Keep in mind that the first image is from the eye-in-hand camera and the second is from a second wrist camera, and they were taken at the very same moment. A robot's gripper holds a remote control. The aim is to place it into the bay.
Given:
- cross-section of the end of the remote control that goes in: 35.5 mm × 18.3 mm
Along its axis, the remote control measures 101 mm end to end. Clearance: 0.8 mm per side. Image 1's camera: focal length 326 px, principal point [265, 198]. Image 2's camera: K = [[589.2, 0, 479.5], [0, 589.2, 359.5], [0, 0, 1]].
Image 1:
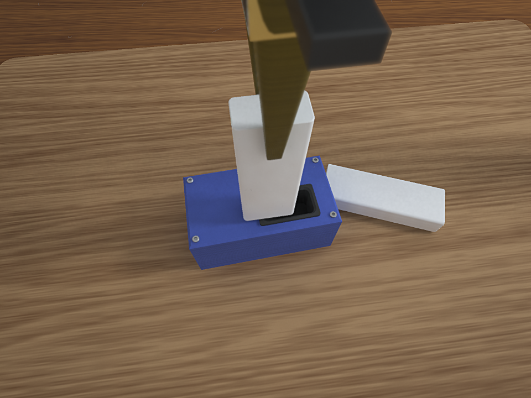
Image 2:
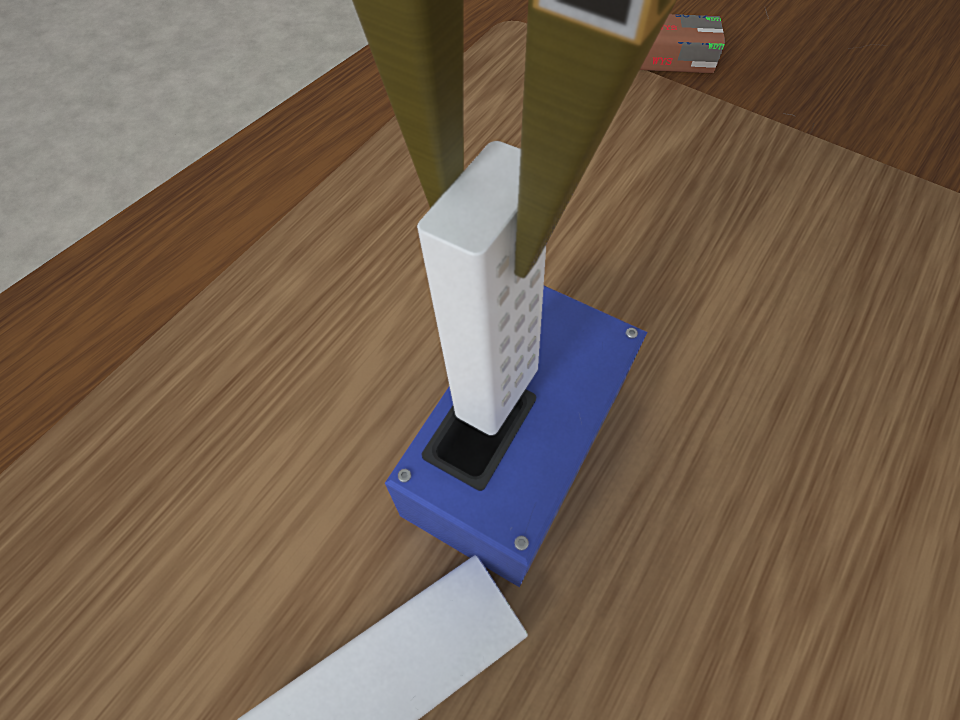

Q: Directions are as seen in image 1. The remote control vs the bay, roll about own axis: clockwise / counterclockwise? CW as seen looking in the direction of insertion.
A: clockwise

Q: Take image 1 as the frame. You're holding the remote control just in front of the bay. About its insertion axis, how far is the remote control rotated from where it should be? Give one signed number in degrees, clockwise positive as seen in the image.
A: +2.1°

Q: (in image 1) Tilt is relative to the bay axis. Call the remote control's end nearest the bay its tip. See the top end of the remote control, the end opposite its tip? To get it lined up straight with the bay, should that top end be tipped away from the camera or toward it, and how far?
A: Away from the camera, 3.2 degrees.

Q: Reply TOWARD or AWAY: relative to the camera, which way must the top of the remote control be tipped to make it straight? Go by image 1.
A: AWAY

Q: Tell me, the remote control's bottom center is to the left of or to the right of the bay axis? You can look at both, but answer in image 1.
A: left

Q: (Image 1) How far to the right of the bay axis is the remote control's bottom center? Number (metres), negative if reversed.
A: -0.0140

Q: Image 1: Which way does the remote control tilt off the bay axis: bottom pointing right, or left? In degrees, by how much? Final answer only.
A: left, 0.9 degrees

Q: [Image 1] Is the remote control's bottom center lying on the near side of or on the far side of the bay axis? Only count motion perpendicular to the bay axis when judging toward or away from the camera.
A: near side

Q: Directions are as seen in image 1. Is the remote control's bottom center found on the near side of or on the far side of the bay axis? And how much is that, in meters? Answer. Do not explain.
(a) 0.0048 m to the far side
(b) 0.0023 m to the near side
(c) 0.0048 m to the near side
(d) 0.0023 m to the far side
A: c
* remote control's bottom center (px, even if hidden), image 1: [267, 206]
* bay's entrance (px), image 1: [286, 203]
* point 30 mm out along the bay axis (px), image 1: [289, 181]
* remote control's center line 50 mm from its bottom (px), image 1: [268, 170]
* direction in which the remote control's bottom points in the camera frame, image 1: [-0.01, 0.43, 0.90]
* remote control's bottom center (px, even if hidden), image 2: [497, 390]
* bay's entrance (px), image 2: [480, 424]
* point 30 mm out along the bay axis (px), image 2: [480, 390]
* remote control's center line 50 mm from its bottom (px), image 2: [493, 316]
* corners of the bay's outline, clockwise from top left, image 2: [481, 375], [526, 398], [478, 478], [432, 452]
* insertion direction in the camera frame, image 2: [0.00, 0.48, 0.87]
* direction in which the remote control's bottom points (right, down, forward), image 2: [0.05, 0.51, 0.86]
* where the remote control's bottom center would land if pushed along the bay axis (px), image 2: [497, 393]
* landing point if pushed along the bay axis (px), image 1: [267, 208]
